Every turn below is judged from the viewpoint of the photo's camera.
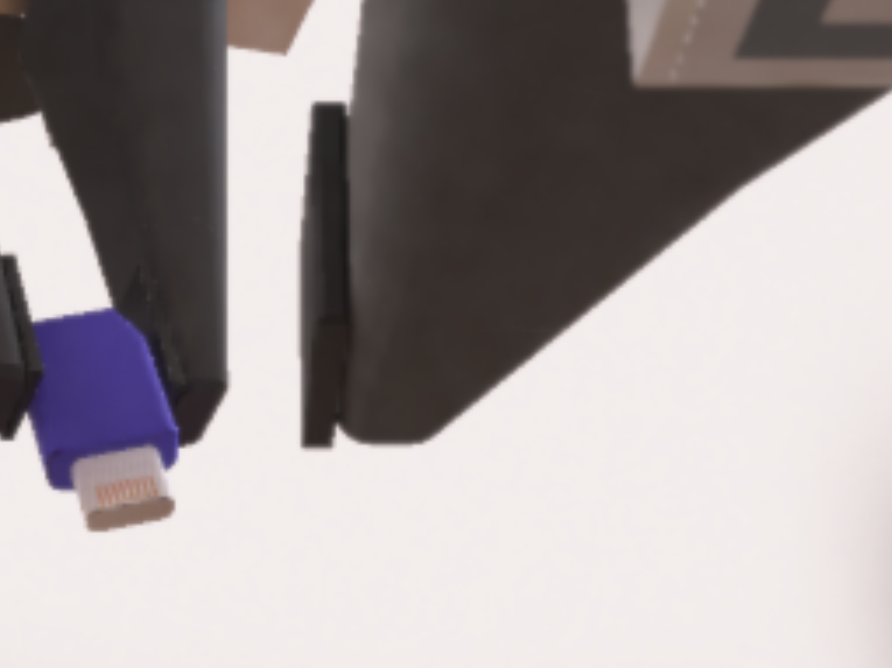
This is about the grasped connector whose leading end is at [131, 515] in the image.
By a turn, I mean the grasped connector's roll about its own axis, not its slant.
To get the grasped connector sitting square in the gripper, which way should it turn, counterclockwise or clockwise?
clockwise
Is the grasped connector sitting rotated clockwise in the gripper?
no
